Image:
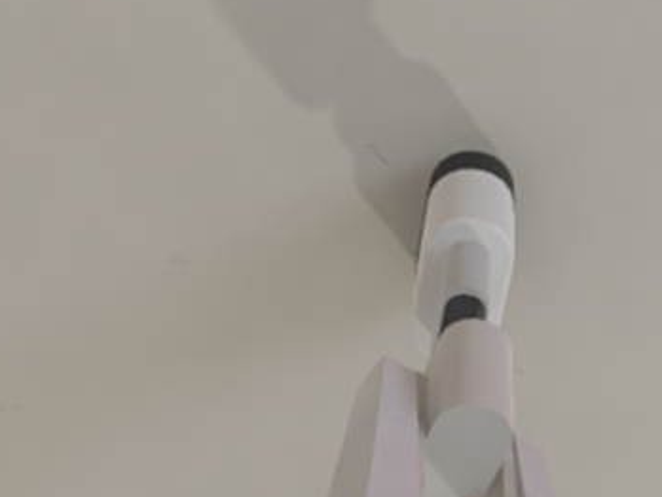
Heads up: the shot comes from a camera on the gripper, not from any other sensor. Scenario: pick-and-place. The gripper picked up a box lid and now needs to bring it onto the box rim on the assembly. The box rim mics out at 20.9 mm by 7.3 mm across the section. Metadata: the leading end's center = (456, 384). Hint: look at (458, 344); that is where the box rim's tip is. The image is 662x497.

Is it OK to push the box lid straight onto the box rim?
Not yet. Twist the box lid 12 degrees counterclockwise, as seen from its rear end. Then guide it straight on.
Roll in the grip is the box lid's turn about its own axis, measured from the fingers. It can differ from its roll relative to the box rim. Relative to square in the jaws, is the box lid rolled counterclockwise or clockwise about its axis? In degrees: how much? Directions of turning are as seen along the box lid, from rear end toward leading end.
14 degrees counterclockwise
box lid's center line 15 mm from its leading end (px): (453, 449)
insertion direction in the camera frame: [0.05, -0.59, 0.81]
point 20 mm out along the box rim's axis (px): (453, 424)
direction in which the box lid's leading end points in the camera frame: [0.04, -0.59, 0.81]
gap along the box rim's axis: 10.5 mm
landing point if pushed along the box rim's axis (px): (458, 344)
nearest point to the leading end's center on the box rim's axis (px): (455, 384)
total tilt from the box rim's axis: 0 degrees
